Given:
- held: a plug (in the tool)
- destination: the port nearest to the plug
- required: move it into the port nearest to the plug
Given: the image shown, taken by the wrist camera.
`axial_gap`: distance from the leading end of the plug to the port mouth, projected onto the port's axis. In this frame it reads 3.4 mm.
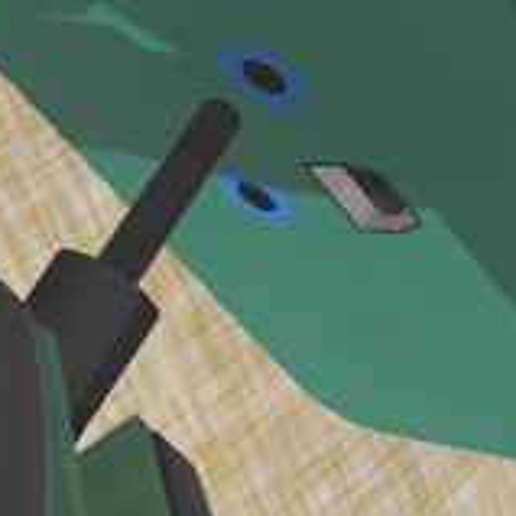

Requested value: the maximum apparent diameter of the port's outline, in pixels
52 px

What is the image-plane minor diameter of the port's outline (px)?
25 px

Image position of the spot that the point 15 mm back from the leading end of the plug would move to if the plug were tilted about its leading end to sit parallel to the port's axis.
(124, 250)

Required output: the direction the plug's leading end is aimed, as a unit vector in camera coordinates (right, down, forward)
[0.56, -0.82, 0.14]

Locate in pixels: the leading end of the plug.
(225, 109)

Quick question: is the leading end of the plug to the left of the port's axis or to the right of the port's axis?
left

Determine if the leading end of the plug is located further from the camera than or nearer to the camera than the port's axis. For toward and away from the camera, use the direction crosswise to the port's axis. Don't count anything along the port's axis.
further

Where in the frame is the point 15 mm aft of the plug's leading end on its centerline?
(127, 255)

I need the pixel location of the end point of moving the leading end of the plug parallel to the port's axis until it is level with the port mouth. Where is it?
(247, 78)

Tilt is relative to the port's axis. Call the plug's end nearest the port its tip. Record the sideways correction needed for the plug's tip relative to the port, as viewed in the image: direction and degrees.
Right, 2°

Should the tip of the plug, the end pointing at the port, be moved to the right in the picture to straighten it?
Yes

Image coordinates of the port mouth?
(263, 76)

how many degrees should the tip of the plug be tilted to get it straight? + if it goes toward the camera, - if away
-2°

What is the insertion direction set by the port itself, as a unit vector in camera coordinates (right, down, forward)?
[0.58, -0.79, 0.17]

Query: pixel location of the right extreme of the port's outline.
(285, 91)

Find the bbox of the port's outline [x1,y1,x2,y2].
[241, 58, 286, 94]
